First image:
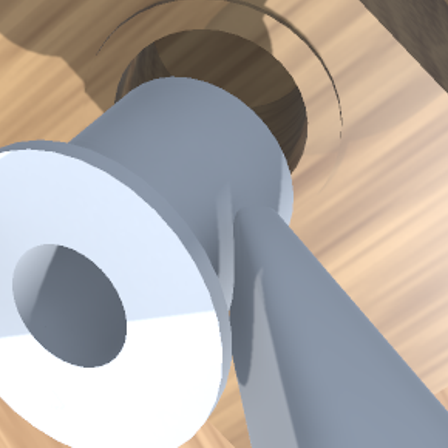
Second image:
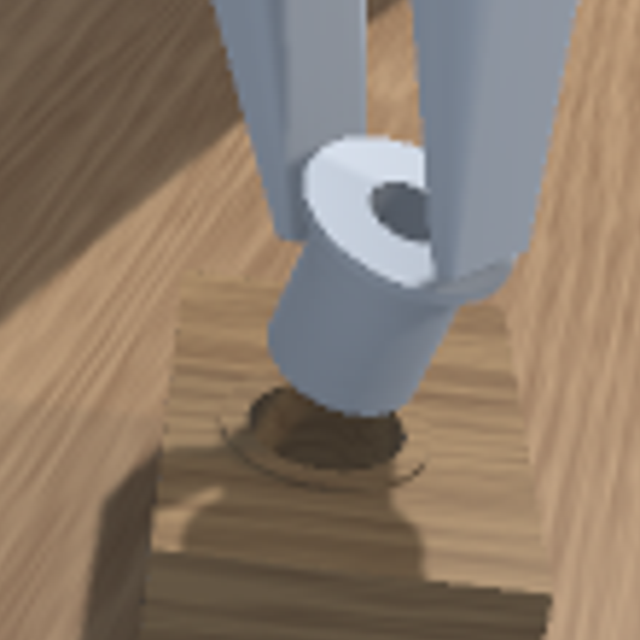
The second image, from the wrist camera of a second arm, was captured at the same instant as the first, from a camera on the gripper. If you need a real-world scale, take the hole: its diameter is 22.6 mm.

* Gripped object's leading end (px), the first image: (195,174)
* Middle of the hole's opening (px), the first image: (209,119)
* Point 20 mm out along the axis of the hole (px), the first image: (183,209)
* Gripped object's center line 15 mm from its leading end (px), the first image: (129,241)
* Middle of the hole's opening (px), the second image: (326,425)
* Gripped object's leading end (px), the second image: (342,355)
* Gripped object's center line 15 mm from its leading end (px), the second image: (380,277)
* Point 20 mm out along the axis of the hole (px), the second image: (346,300)
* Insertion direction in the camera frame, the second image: [-0.12, 0.91, 0.39]
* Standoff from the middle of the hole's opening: 11.1 mm
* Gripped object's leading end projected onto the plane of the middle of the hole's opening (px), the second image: (331,423)
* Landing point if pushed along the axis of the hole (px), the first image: (208,126)

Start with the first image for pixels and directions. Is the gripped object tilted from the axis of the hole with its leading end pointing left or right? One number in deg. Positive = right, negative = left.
17

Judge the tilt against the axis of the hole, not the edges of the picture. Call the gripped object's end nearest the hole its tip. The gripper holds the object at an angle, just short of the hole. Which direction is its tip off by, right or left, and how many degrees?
Right, 17 degrees

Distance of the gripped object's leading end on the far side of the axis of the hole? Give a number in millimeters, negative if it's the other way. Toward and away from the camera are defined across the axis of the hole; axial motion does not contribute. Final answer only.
1.0

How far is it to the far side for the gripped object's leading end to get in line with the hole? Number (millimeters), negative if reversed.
-1.0

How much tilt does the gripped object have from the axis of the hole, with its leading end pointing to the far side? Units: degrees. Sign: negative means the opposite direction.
-4
